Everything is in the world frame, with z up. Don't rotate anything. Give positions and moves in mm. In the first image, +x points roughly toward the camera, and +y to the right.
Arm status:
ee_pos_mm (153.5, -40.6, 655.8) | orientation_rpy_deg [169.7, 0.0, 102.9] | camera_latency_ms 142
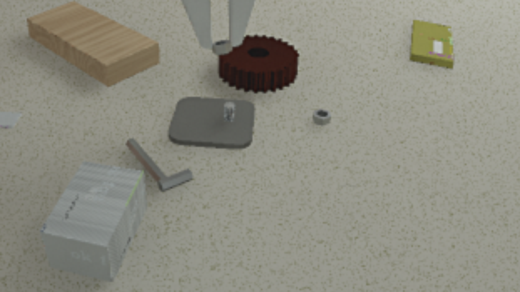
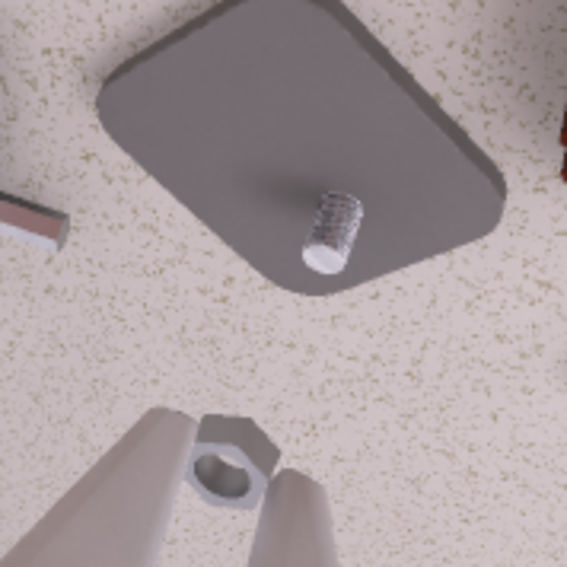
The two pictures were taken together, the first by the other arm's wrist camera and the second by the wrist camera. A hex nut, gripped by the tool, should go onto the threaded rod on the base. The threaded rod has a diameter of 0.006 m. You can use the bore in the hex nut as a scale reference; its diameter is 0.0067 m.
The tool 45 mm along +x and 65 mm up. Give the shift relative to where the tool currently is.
(45.0, 0.0, 65.0)
